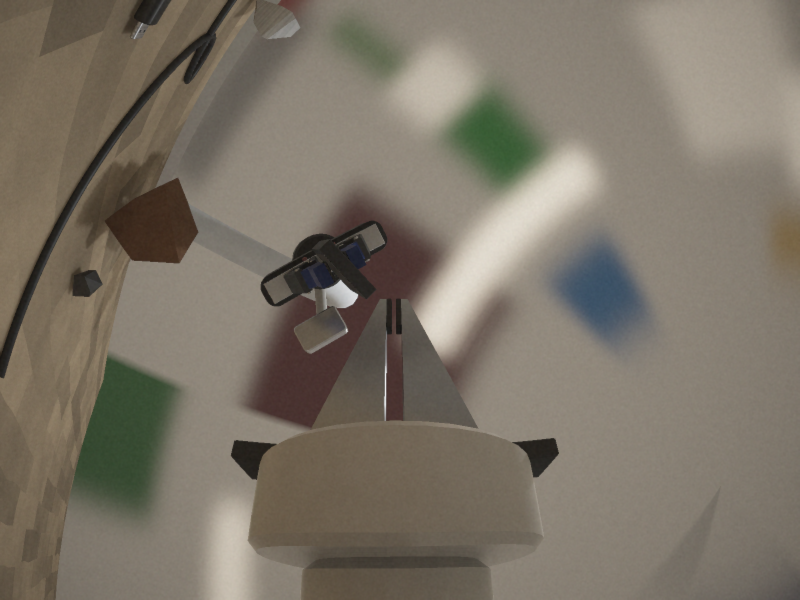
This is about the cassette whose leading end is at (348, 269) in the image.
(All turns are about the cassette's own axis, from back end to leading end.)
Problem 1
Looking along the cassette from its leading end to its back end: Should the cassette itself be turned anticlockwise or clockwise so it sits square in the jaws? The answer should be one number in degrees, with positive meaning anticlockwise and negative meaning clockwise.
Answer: -15
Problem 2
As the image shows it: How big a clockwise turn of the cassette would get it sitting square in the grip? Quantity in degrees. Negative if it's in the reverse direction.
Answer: 15
